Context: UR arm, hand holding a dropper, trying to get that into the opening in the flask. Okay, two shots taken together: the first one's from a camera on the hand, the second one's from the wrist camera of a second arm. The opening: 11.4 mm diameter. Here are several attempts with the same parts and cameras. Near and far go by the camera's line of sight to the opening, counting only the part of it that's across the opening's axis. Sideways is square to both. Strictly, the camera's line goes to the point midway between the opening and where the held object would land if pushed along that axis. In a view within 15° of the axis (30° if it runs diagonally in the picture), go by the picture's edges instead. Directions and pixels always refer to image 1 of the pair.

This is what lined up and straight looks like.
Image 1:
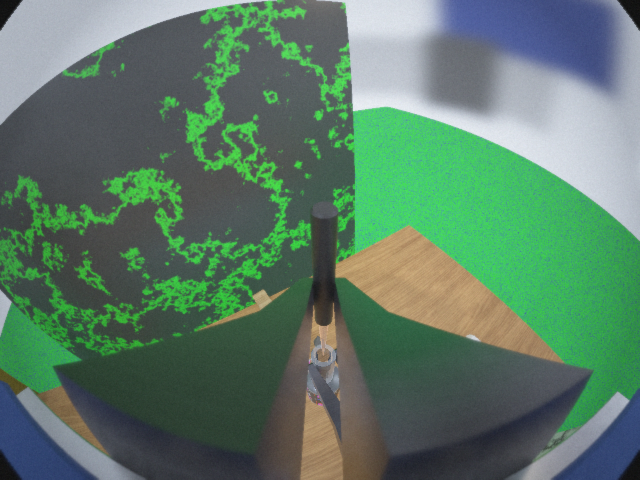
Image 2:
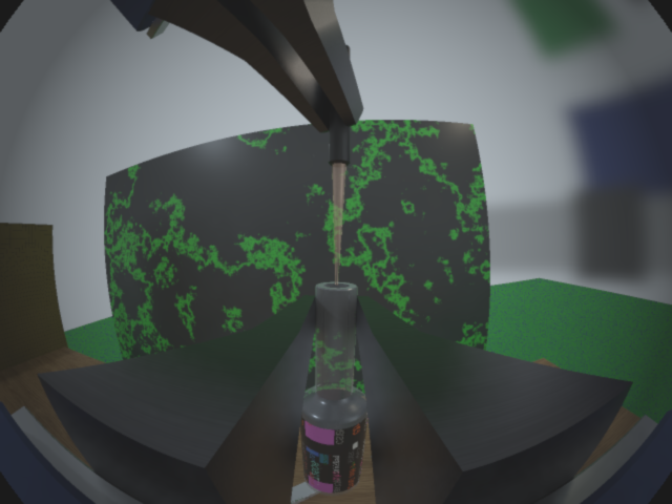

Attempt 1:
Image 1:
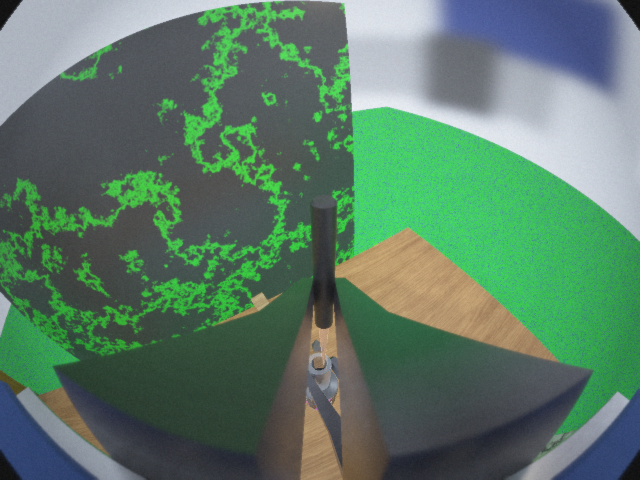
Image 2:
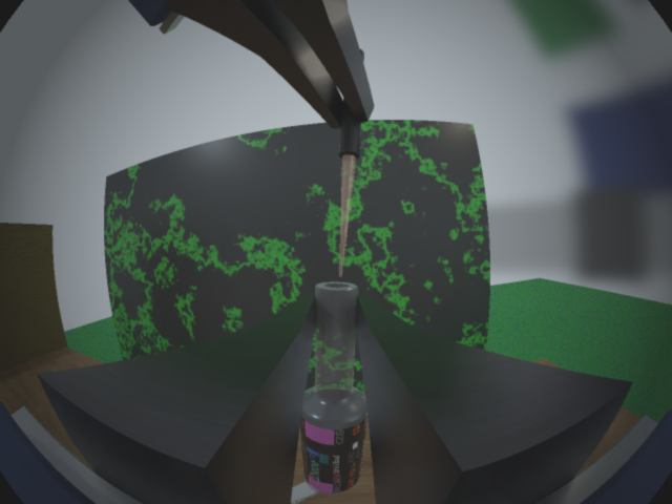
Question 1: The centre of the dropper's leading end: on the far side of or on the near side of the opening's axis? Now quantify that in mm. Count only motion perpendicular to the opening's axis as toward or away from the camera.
2.5 mm to the near side

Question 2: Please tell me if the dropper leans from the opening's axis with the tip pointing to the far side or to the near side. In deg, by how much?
6 degrees to the near side
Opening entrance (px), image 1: (319, 363)
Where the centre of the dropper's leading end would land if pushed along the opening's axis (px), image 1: (323, 366)

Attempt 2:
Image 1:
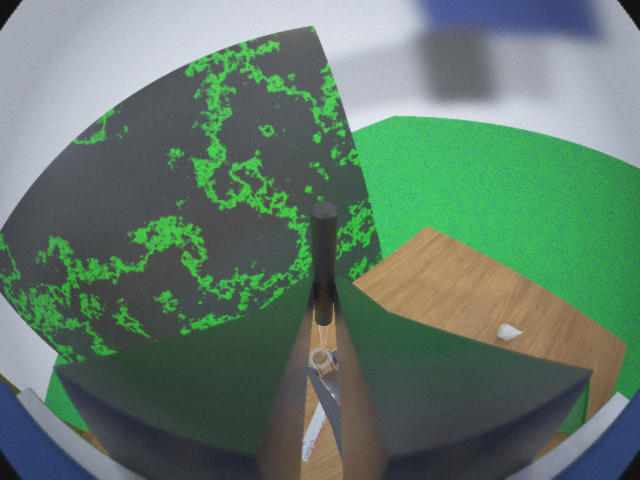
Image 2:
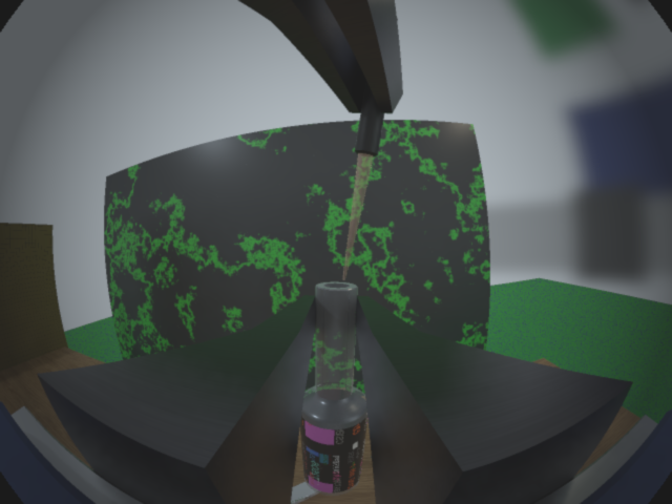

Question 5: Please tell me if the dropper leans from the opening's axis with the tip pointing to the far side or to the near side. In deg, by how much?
11 degrees to the far side
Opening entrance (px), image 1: (319, 357)
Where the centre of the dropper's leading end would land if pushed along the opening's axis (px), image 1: (324, 356)

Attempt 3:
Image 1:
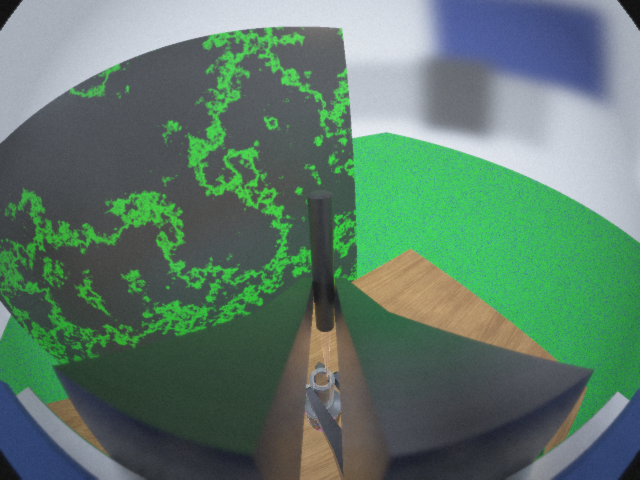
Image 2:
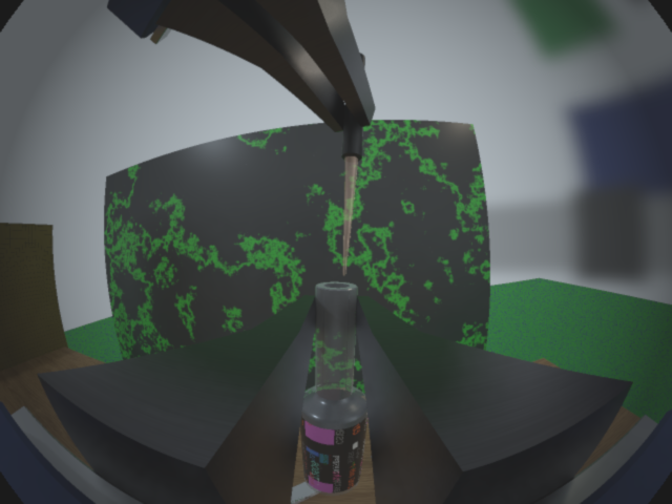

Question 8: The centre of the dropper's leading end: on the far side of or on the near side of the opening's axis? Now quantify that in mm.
0.2 mm to the near side

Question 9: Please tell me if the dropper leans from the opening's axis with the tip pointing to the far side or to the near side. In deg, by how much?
7 degrees to the near side
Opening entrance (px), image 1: (321, 378)
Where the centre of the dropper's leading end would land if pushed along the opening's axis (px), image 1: (327, 378)
